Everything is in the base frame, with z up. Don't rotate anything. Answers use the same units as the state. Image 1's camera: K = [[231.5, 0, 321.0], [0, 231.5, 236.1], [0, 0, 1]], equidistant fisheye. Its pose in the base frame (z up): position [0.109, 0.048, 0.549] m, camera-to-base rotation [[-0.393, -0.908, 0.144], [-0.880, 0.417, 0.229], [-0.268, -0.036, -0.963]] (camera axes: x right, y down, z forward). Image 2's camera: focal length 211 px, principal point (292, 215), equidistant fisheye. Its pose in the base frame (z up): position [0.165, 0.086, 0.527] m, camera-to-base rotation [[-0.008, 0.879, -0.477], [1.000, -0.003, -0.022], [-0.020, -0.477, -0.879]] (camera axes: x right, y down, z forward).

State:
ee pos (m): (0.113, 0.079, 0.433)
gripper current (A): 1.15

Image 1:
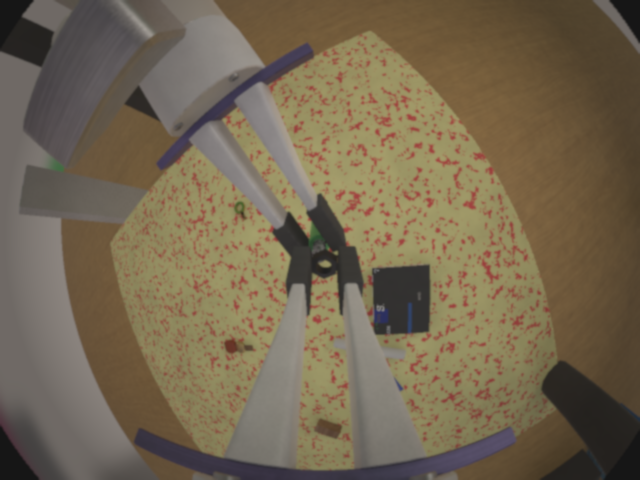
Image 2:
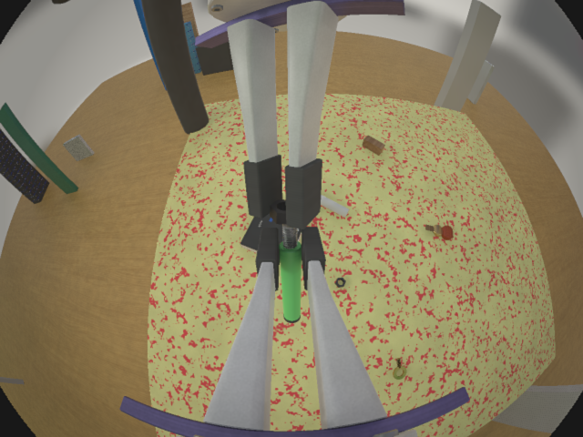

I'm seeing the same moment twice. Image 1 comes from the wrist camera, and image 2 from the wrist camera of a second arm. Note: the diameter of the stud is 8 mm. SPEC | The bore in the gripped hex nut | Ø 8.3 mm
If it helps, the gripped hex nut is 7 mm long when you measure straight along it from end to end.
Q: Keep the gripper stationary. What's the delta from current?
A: (0.000, 0.000, 0.000)
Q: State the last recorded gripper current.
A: 1.15 A
